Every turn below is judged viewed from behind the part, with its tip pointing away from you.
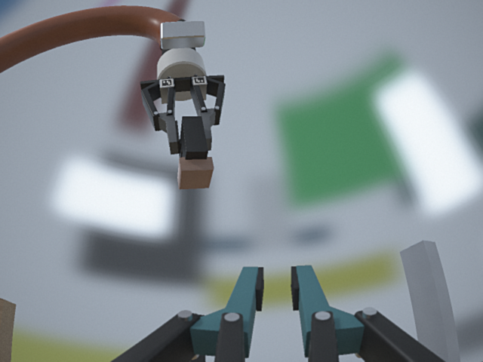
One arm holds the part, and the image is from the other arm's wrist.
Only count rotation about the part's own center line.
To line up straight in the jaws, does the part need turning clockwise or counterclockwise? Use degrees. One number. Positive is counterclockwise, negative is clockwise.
-7
